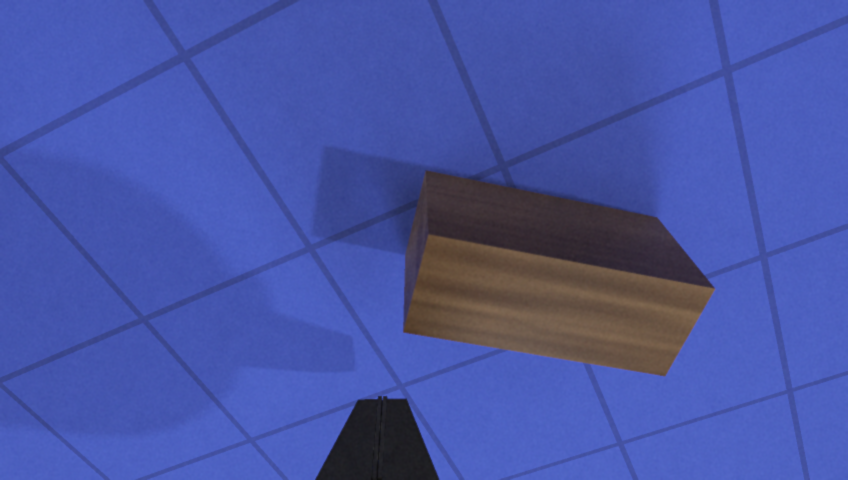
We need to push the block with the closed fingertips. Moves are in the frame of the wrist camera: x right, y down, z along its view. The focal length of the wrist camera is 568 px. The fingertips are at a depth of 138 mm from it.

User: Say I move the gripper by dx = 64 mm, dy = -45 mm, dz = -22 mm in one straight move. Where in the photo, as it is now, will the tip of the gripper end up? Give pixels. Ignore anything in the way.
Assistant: (688, 227)

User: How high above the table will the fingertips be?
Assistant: 16 mm

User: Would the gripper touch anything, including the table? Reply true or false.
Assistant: true

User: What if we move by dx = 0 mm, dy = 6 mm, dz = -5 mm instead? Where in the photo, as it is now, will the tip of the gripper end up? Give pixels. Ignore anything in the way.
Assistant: (382, 446)
